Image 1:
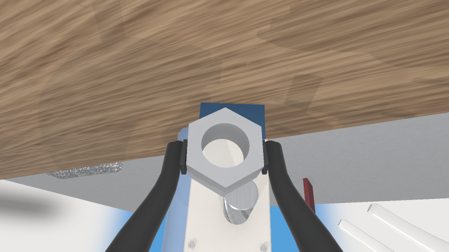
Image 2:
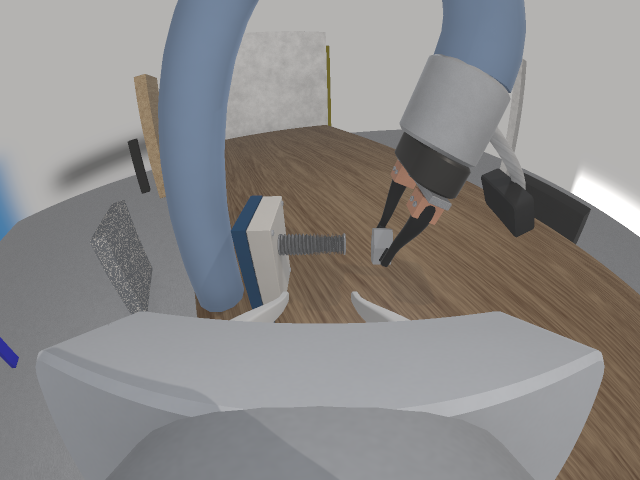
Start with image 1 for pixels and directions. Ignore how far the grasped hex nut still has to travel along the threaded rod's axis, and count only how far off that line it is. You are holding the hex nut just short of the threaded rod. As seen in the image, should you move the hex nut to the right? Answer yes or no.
Yes
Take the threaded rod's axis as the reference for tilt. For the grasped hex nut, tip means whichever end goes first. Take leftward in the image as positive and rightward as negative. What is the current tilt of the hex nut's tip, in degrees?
4.7°
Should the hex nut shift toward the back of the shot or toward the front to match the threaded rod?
Toward the front
